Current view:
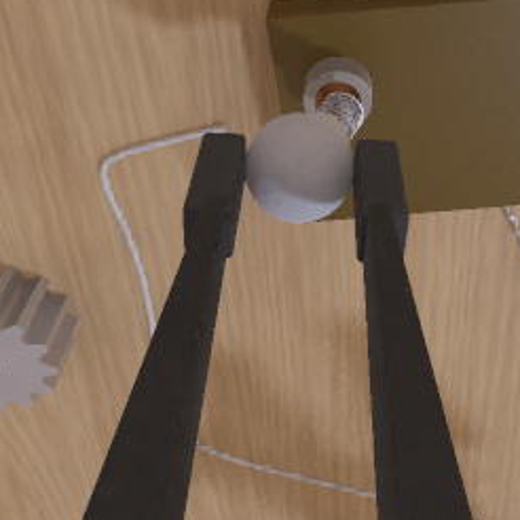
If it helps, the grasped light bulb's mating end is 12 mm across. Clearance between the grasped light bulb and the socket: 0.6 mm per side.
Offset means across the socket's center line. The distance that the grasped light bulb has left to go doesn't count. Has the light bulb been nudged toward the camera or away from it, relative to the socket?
Toward it
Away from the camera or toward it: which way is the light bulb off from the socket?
toward
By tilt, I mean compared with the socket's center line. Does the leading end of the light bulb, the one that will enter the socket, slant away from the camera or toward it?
toward
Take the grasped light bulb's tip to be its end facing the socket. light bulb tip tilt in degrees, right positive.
23
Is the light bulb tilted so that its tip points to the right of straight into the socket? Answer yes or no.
yes
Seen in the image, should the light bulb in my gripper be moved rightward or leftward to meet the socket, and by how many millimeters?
Leftward, 2.0 mm
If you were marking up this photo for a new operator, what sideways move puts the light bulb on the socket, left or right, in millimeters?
Left, 2.0 mm
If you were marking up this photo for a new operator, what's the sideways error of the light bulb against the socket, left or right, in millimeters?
Right, 2.0 mm
